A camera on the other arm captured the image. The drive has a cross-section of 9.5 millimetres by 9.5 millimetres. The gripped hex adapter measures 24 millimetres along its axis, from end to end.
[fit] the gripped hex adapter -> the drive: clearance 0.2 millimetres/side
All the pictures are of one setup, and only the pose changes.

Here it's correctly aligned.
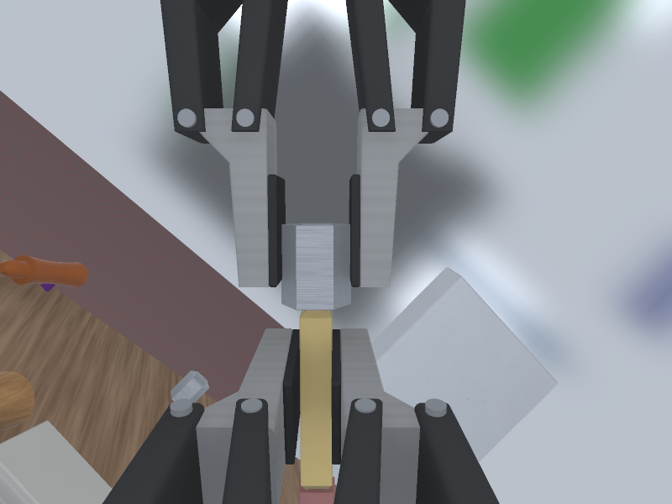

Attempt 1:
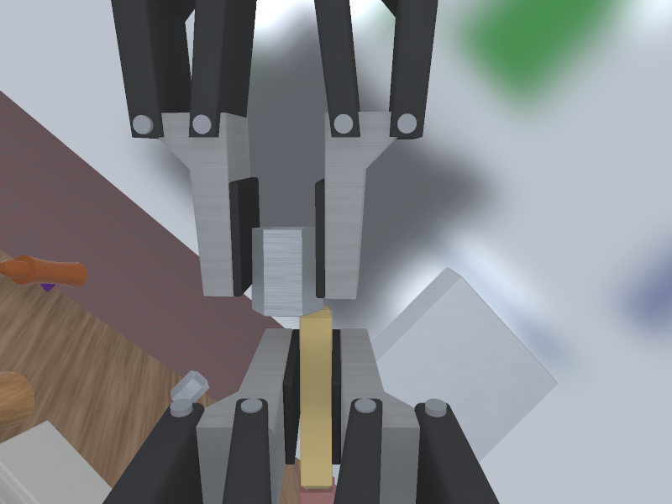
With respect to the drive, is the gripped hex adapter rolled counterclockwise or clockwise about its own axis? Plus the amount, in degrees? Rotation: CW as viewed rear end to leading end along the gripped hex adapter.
2 deg clockwise
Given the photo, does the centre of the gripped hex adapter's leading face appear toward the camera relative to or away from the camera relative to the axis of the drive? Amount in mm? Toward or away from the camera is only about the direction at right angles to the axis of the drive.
2.8 mm toward
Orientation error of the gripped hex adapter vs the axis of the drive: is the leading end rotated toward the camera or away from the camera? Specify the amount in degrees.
0 deg
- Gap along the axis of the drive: 0.1 mm

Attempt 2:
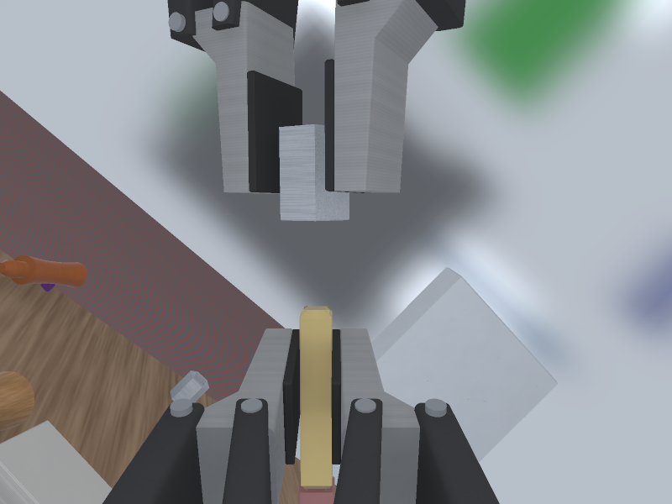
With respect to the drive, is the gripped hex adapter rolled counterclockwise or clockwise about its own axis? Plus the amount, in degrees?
27 deg clockwise
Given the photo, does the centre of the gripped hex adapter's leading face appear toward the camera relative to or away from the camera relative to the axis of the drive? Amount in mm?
11.0 mm toward
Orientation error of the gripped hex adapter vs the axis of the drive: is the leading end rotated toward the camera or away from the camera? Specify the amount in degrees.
1 deg away
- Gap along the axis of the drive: 26.6 mm

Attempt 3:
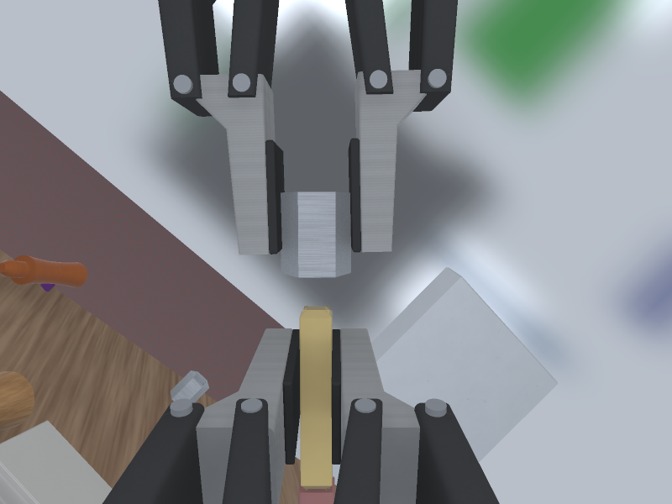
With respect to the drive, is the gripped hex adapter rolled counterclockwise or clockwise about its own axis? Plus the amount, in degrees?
4 deg counterclockwise
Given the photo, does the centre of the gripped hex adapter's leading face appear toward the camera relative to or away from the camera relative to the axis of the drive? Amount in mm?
0.2 mm away
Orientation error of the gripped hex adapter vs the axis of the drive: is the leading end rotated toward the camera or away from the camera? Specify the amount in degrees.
0 deg
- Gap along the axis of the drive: 10.3 mm

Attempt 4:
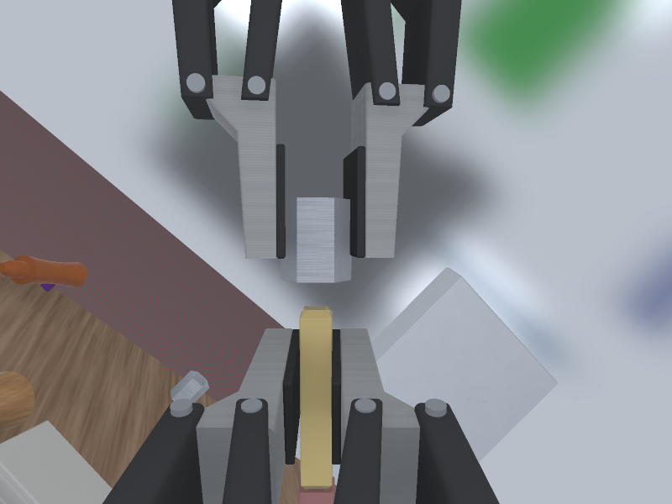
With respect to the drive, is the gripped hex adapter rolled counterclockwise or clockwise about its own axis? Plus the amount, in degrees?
1 deg counterclockwise
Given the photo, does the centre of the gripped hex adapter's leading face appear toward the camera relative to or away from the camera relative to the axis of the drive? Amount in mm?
0.0 mm
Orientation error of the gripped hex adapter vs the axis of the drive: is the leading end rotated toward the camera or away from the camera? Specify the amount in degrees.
3 deg toward
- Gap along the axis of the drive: 8.4 mm

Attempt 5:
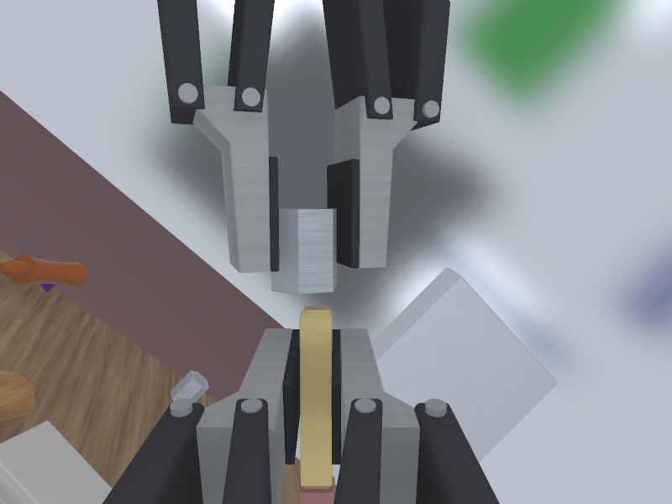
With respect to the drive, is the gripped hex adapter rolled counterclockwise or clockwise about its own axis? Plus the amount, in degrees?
24 deg counterclockwise
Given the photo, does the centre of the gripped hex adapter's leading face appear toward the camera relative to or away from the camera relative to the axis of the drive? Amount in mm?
1.5 mm away
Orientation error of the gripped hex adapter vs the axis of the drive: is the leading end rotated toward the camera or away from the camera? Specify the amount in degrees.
0 deg
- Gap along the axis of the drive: 5.6 mm

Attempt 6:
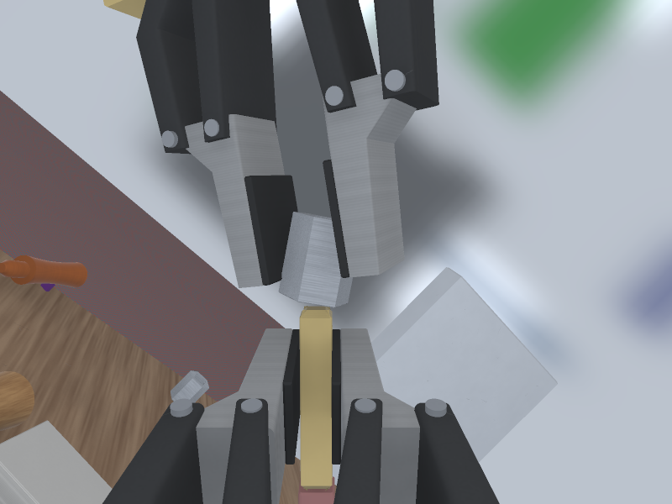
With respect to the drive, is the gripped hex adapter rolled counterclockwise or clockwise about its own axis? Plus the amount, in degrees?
8 deg counterclockwise
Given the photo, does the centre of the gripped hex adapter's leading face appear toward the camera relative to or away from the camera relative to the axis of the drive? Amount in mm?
2.1 mm toward
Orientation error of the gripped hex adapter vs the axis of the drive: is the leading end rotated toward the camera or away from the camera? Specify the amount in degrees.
1 deg away
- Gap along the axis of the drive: 3.4 mm

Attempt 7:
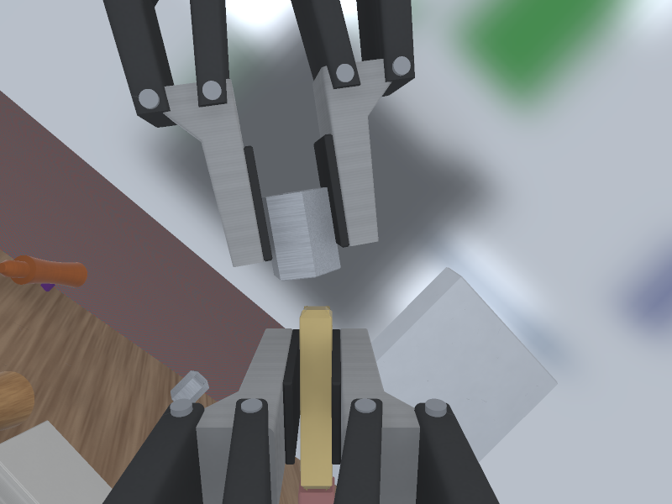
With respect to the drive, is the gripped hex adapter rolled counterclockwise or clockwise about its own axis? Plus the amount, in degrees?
13 deg clockwise
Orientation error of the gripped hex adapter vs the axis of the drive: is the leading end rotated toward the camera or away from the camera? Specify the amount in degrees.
3 deg away
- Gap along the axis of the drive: 10.7 mm
